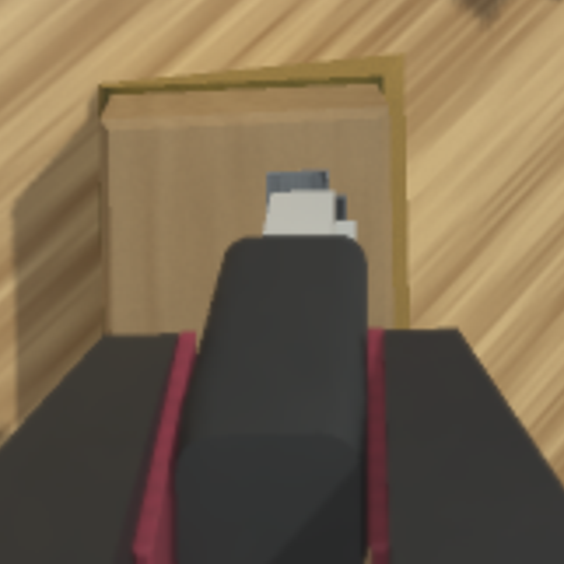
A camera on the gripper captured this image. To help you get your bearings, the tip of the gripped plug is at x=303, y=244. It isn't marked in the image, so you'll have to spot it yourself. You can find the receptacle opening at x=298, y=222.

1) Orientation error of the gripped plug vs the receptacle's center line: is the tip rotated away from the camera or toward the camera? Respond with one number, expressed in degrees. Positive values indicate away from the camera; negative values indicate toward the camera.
-3.7

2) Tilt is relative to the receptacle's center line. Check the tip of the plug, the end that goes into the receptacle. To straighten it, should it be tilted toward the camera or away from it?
Away from it

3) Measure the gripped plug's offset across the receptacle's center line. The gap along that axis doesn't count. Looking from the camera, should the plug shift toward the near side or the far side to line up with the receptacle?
Far side

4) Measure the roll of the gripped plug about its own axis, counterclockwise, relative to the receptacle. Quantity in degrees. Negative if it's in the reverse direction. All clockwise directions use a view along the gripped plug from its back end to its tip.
+0.1
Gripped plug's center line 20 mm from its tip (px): x=292, y=335
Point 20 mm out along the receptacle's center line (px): x=308, y=278
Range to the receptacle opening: 16.5 cm
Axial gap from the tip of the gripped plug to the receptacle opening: 24.8 mm
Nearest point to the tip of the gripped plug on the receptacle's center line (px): x=310, y=294
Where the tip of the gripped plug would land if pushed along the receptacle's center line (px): x=292, y=180
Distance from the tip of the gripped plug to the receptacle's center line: 5.4 mm
